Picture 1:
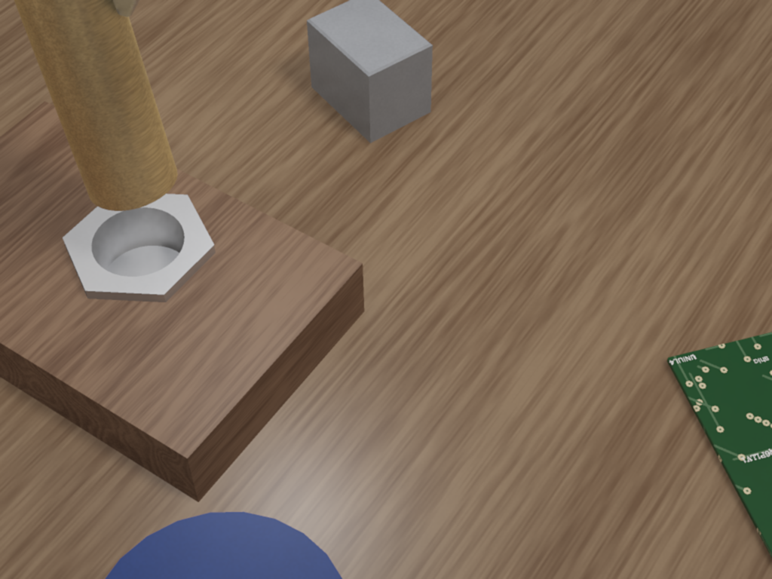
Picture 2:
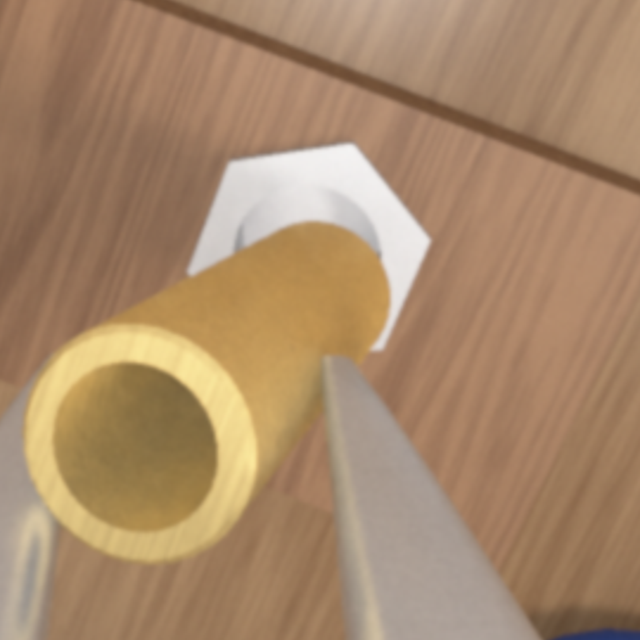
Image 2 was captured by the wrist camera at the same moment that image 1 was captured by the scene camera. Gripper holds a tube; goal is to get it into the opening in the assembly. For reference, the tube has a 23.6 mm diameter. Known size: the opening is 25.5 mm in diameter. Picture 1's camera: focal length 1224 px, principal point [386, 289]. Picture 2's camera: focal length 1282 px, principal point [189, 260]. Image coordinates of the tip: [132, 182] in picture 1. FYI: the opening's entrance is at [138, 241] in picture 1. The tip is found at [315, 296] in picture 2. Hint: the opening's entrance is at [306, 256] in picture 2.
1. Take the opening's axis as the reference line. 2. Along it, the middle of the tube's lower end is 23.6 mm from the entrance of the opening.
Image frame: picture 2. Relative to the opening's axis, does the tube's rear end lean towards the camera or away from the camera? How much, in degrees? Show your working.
Tip at [315, 296]
50 mm back along its center line: [226, 370]
If it were straight, that would be at [292, 419]
The difference has a component of 31.1 px towards the camera
At about 7.91 px/mm, that's 31.1 / 7.91 = 3.9 mm
Its rear end leans asin(3.9 / 50) = 4° that way, so its tip points away from the camera
Final answer: towards, 4°

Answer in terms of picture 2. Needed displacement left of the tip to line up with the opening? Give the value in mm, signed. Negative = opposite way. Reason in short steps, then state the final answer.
Tip at [315, 296], opening at [306, 256]
Gap along the axis ≈ 23.6 mm
Pushed straight in, it lands at [322, 256]
Its miss has a component of 15.3 px right
Scale that way ≈ 5.82 px/mm
Offset = 15.3 / 5.82 = 2.6 mm
Final answer: 2.6

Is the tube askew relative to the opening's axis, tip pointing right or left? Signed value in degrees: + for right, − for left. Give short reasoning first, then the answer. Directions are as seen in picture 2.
Tip at [315, 296]
50 mm back along its center line: [226, 370]
If it were straight, that would be at [292, 419]
The difference has a component of 74.4 px left
At about 8.51 px/mm, that's 74.4 / 8.51 = 8.7 mm
Its rear end leans asin(8.7 / 50) = 10° that way, so its tip points right
Final answer: 10

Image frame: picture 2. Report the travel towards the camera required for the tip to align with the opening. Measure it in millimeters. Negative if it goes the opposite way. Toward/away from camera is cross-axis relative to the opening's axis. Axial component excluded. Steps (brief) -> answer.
Picture 2: tip at [315, 296], opening at [306, 256]
Picture 1: tip at [132, 182], opening at [138, 241]
Let g be the gap along the axis, d the offset away from picture 2's camera, and s the offset to the right in picture 2
s ≈ 2.6 mm
In picture 2 it looks 5.7 mm out along the axis: 0.27 g + 0.96 d - 0.02 s = 5.7
In picture 1 it looks 15.2 mm out along the axis: 0.68 g - 0.55 d - 0.48 s = 15.2
Solving: g = 23.7 mm, d = -0.7 mm
Final answer: -0.7
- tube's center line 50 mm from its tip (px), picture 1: [73, 12]
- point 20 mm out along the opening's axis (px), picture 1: [125, 190]
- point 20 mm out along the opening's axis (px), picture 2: [299, 289]
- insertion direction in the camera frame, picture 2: [0.15, -0.26, 0.95]
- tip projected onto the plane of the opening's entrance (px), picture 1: [147, 242]

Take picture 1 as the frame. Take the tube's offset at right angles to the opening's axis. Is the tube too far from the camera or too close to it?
Too close to the camera, by 1.3 mm.

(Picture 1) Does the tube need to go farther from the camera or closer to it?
Farther from the camera, by 1.3 mm.
